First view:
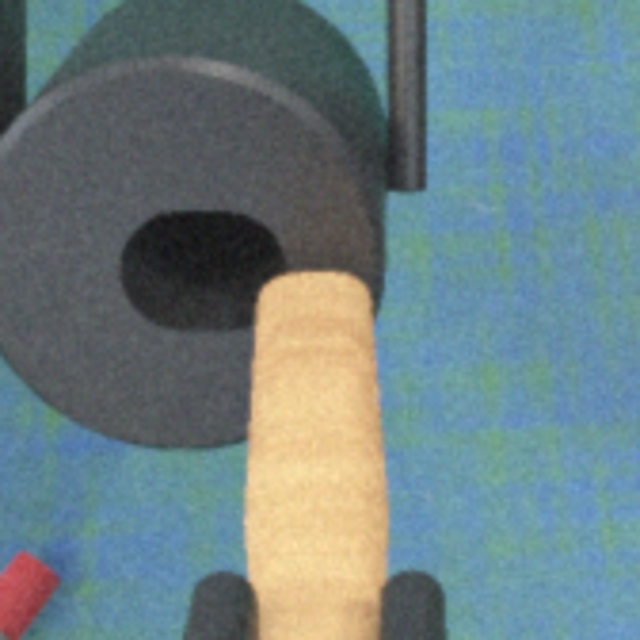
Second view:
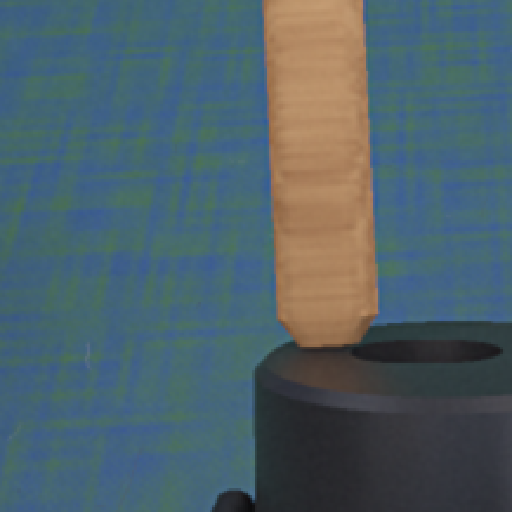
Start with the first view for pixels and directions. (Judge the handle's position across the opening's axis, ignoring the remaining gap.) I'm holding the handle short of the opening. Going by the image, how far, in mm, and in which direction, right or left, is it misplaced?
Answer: 14.5 mm, right
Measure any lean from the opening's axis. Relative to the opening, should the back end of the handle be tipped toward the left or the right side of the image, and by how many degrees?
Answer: Toward the left side, 4 degrees
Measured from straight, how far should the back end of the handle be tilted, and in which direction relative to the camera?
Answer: 4°, toward the camera
